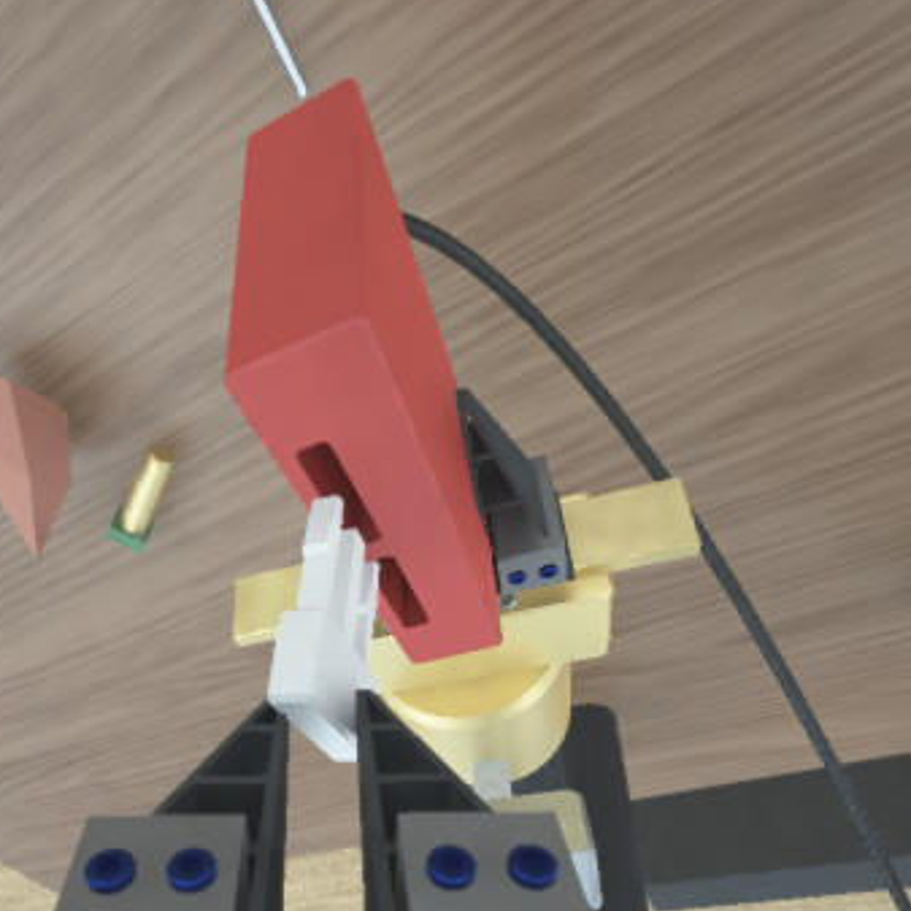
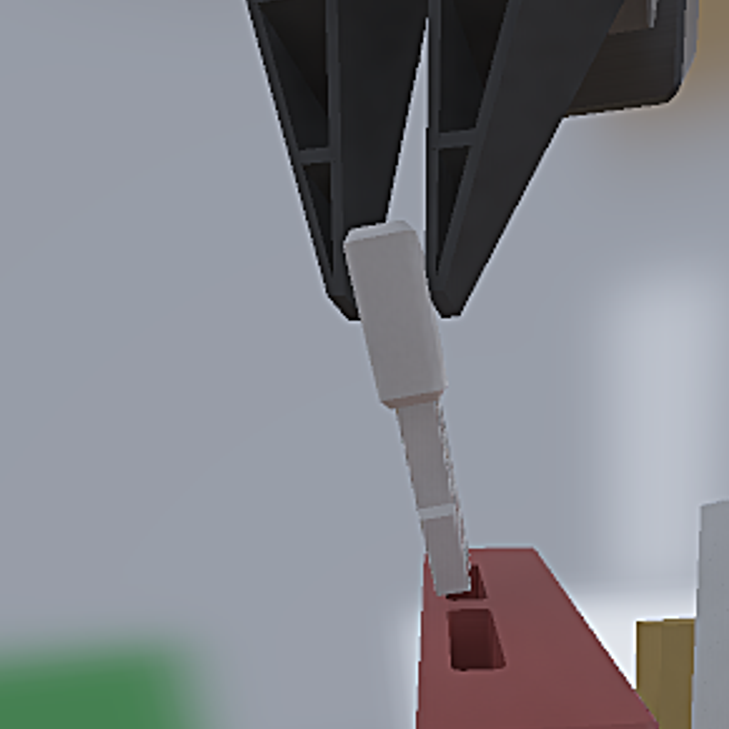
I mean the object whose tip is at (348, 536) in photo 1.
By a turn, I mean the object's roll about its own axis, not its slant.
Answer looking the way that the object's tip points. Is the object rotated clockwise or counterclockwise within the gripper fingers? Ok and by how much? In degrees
Counterclockwise, 23°
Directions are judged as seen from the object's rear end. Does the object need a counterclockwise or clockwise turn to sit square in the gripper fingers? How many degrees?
Clockwise, 23°
